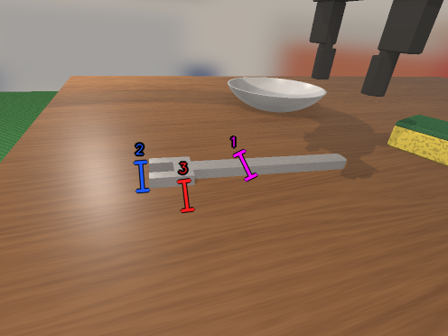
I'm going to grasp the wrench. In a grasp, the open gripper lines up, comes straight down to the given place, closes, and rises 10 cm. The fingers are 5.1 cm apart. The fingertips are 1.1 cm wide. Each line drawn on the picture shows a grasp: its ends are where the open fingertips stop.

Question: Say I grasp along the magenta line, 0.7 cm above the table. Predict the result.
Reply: It's held firmly, and lifts cleanly.
